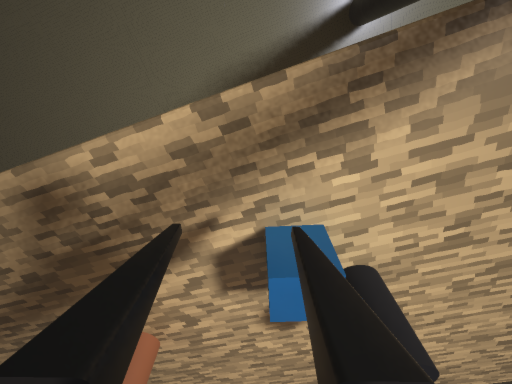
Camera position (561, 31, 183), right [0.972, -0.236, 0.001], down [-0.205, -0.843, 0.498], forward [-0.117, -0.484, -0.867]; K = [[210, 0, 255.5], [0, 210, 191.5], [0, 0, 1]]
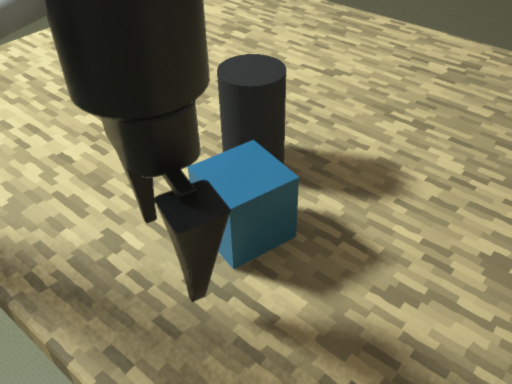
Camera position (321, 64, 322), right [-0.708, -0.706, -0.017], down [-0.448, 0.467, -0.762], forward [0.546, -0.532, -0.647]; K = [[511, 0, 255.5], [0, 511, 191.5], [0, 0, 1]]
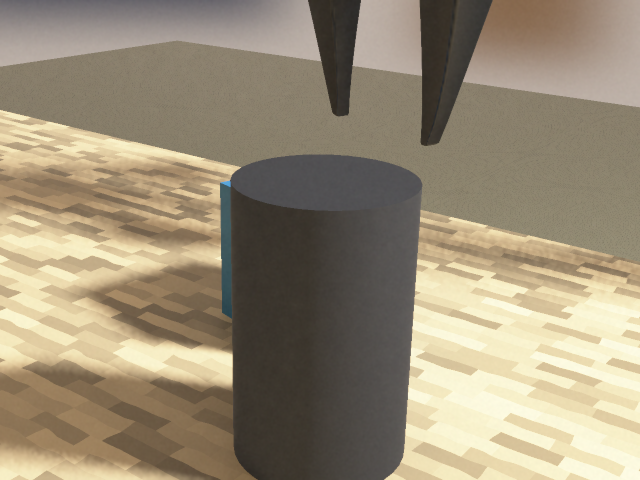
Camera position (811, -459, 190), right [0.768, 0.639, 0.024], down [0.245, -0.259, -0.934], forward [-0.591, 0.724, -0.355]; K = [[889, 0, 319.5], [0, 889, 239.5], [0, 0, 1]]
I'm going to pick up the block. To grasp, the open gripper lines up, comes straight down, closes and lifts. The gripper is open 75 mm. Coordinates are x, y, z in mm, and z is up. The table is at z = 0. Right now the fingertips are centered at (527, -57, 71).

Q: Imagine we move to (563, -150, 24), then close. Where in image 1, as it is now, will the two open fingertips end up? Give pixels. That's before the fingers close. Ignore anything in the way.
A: (262, 258) and (331, 260)

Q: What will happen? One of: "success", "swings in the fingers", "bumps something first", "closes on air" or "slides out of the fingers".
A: success

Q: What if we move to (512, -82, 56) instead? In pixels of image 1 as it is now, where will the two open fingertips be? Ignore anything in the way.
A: (182, 241) and (275, 243)

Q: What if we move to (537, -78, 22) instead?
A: (217, 208) and (298, 210)

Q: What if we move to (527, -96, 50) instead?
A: (208, 246) and (295, 248)

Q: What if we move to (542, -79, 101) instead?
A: (205, 282) and (330, 285)
